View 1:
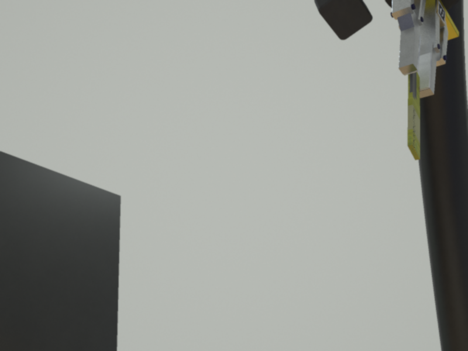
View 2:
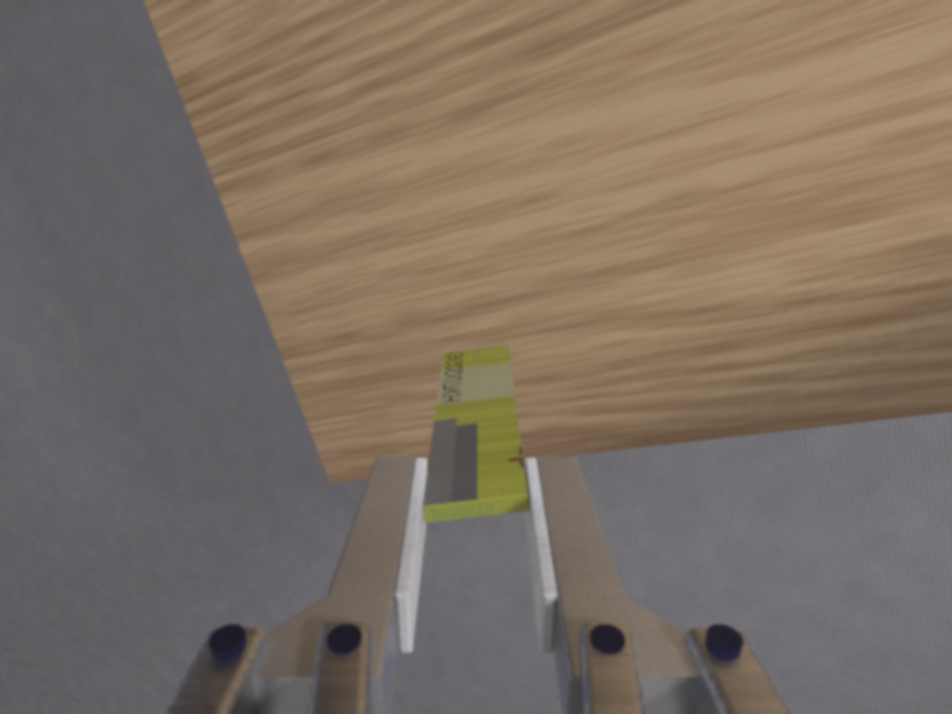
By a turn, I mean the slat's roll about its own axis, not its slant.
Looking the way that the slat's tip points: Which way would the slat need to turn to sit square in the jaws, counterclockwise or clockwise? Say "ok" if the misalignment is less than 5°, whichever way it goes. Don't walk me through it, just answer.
Clockwise
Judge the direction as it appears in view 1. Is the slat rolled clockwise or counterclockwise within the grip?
Clockwise
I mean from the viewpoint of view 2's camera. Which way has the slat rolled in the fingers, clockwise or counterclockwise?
Counterclockwise
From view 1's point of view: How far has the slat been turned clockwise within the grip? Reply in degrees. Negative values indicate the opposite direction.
8
